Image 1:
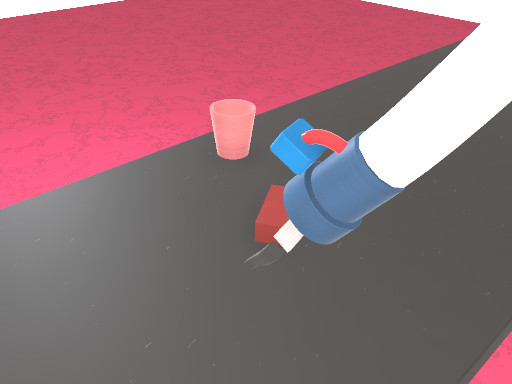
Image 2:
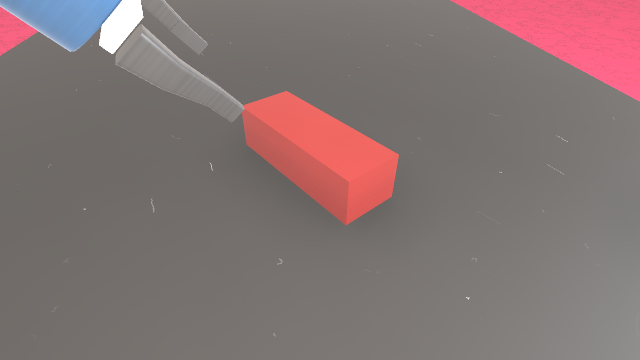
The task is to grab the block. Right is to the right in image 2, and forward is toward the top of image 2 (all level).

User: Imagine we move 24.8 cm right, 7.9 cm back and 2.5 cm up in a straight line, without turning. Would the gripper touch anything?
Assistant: Yes.
